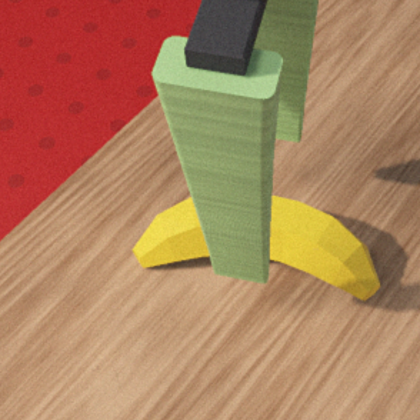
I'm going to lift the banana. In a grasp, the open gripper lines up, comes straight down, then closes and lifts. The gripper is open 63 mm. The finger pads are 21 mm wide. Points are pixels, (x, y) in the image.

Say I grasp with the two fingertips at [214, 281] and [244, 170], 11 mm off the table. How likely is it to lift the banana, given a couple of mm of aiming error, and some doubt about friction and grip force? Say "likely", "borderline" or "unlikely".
likely
